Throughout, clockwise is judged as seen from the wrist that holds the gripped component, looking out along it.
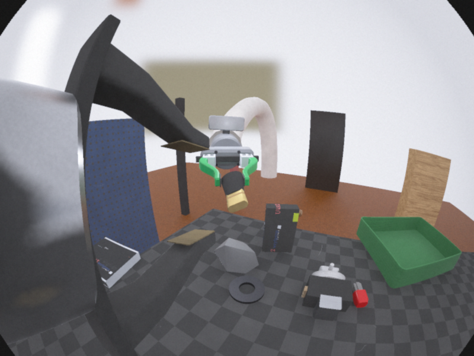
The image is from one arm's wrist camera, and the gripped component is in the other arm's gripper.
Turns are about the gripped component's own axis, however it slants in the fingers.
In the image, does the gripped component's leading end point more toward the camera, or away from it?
Toward

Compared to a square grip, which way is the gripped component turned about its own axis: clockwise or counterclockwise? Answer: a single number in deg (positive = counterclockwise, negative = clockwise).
-24

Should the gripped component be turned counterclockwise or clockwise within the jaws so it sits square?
Counterclockwise
